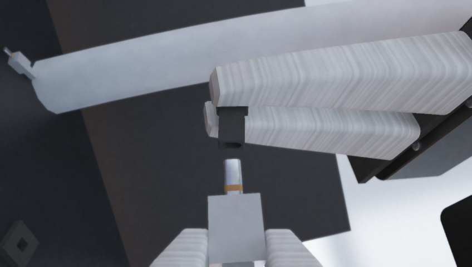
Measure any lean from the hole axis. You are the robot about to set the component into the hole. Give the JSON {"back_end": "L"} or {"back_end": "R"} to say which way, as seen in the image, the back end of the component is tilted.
{"back_end": "R"}
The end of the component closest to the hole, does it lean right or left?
It leans left.
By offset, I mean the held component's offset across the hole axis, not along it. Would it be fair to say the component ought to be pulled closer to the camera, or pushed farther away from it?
pulled
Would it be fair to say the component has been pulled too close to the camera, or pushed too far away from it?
pushed
